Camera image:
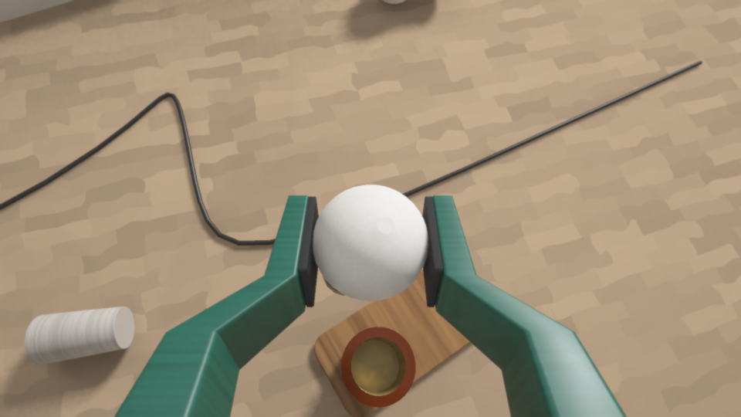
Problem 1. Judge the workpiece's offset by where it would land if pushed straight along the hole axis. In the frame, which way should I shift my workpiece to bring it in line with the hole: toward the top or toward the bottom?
bottom
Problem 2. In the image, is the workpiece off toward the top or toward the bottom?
Top
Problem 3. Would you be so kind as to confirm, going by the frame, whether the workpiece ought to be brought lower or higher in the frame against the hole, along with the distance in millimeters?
Lower, 29.8 mm
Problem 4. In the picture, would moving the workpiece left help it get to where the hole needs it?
No
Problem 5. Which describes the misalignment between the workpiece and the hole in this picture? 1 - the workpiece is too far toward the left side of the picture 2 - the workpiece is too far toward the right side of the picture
1
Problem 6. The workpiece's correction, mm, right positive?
11.0 mm
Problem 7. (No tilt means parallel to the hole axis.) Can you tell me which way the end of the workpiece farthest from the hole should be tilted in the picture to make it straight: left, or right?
Left
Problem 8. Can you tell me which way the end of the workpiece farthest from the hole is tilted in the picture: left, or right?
Right
